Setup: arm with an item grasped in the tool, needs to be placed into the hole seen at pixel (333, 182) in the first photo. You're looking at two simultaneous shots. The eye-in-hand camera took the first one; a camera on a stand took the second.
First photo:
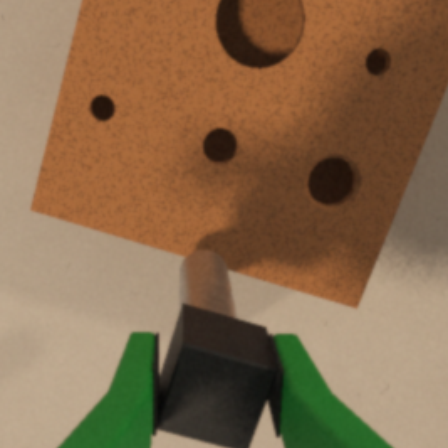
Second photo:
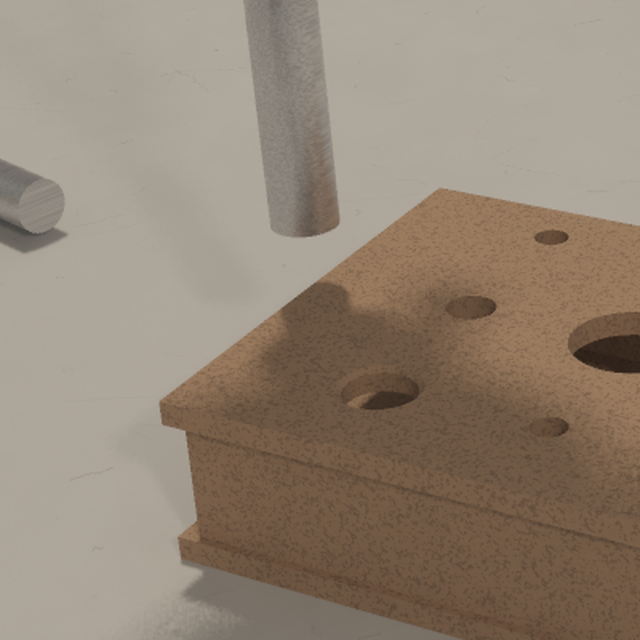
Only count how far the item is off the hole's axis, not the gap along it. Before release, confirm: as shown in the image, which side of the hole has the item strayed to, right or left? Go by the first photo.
Left
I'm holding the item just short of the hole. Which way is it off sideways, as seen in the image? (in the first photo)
Left.
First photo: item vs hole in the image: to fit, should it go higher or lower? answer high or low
high
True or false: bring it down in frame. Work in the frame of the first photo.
False
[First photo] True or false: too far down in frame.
True
